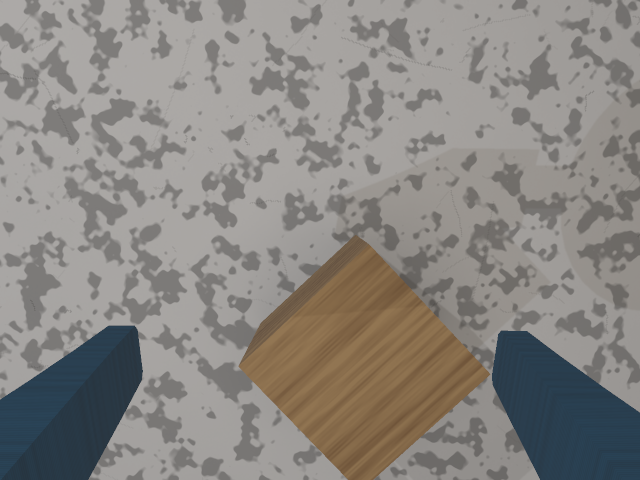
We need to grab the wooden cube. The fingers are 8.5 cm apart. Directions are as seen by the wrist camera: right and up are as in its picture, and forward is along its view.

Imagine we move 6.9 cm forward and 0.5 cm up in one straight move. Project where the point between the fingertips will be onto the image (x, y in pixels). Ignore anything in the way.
[318, 298]

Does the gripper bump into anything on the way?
Yes

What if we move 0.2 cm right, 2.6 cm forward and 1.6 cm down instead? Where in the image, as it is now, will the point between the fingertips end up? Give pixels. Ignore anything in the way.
[324, 384]

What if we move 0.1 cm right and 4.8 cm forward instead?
[320, 319]

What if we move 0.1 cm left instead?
[312, 353]
